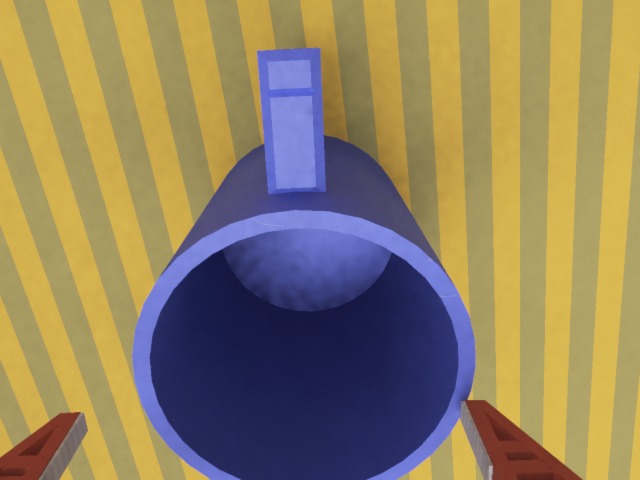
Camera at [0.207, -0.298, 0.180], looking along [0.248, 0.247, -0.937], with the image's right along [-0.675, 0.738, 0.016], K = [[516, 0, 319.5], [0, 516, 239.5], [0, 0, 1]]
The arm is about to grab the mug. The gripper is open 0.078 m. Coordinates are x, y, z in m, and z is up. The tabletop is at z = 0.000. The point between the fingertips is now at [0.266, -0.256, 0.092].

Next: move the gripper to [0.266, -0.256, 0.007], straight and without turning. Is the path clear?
No
